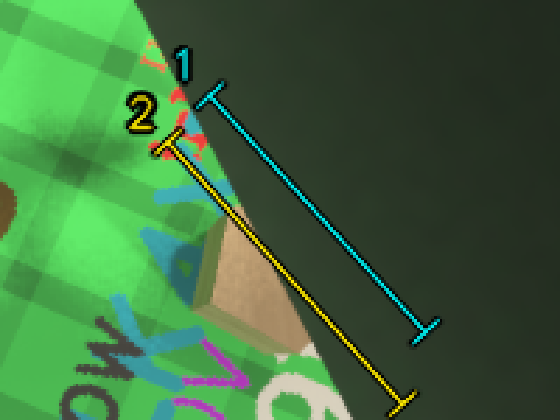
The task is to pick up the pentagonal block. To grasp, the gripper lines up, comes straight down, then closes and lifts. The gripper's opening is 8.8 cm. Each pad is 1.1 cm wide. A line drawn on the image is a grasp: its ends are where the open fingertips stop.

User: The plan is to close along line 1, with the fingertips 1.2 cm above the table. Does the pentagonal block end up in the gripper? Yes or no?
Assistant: No
